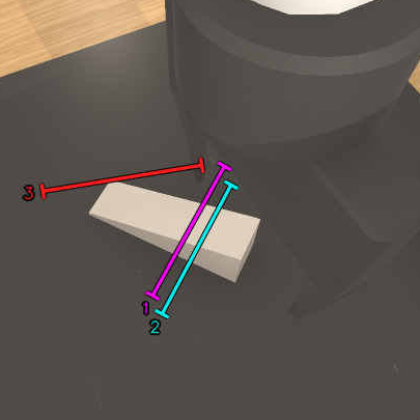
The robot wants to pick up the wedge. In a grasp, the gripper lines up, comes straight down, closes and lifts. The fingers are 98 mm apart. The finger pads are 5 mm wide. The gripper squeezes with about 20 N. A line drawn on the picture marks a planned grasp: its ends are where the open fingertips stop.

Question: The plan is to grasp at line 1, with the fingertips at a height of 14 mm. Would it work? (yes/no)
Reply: yes
